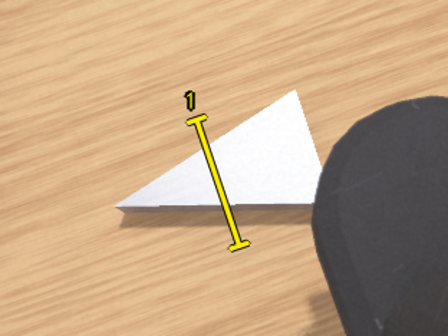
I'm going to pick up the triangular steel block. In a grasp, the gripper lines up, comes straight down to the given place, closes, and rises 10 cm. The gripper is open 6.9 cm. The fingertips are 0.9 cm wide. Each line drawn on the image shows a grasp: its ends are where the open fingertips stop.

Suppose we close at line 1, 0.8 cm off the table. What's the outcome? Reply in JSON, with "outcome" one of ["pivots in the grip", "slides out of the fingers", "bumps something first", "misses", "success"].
{"outcome": "success"}
